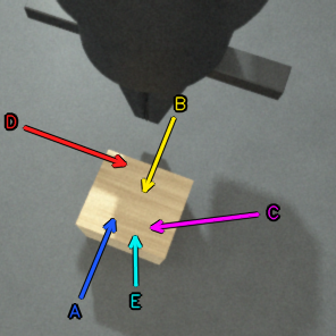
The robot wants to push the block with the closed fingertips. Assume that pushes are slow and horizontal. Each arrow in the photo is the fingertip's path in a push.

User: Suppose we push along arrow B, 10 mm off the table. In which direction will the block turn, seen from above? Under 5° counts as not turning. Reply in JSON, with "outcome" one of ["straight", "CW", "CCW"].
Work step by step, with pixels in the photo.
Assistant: The push goes from (173, 118) to (144, 190).
In the photo, it goes mostly down.
The center of mass is at (135, 210).
The push's line passes through the center of mass.
Pushing down, through the center of mass, slides it with almost no turn.
Answer: {"outcome": "straight"}
